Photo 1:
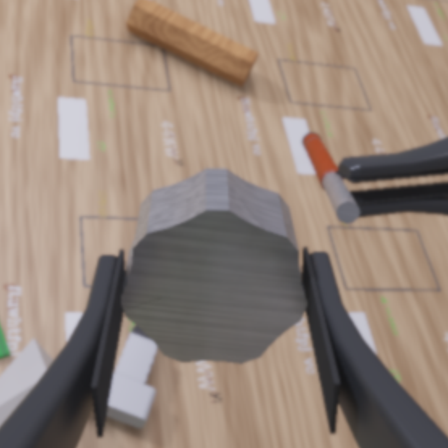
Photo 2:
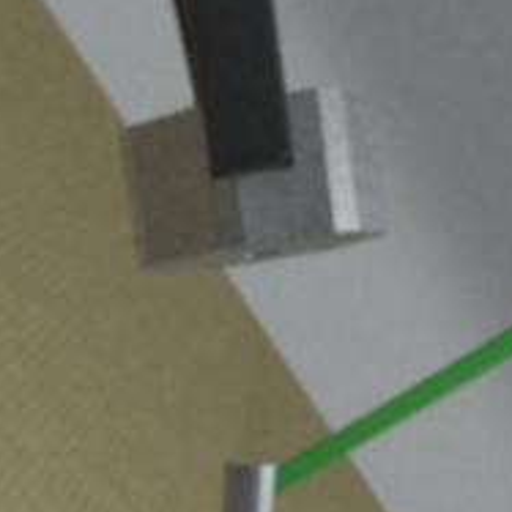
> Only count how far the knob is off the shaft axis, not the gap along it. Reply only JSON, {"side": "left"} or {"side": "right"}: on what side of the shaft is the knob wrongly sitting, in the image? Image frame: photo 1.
{"side": "left"}

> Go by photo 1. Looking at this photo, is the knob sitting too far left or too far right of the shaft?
It's sitting too far left.

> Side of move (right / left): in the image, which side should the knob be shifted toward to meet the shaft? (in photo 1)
Right

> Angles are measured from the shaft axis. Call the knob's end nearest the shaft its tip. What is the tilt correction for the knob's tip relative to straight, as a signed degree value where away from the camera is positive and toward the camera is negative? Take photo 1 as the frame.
+12°

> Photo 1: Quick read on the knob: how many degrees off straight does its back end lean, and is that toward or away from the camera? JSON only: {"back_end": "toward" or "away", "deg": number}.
{"back_end": "away", "deg": 12}

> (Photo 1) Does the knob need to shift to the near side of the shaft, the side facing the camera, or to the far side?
far

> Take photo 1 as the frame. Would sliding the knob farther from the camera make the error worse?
No

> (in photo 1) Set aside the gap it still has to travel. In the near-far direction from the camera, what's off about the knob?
It's too near the camera.
